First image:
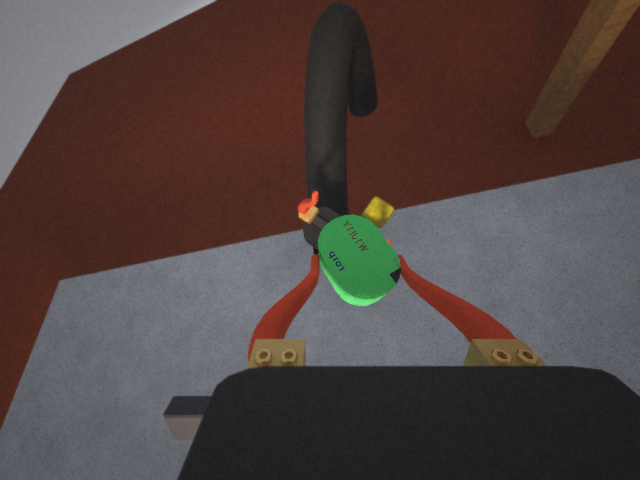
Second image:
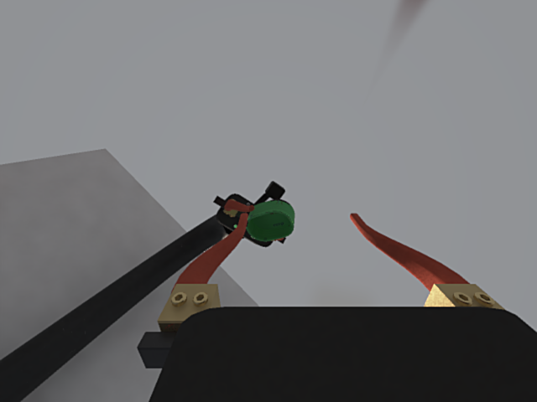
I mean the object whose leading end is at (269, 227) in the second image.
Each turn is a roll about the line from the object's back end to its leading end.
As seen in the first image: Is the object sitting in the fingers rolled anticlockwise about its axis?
Yes
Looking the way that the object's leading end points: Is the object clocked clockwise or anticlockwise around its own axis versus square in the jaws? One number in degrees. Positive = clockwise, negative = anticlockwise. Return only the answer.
-30
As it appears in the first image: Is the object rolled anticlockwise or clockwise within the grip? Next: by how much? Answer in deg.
30 deg anticlockwise
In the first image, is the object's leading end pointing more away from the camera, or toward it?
Away
